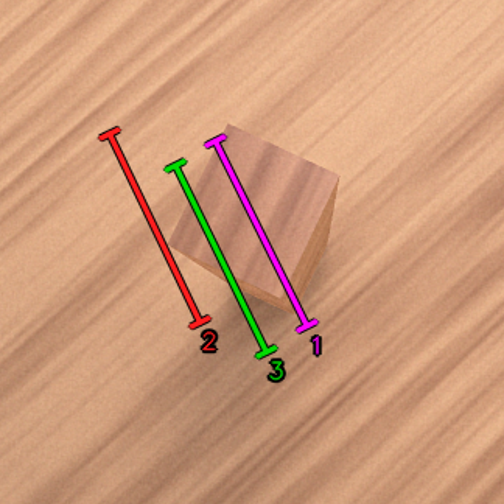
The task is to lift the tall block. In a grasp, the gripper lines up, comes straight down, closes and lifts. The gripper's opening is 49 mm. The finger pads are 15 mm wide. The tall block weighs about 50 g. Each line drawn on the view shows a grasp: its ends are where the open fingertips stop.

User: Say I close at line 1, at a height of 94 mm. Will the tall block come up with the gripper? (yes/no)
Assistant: yes
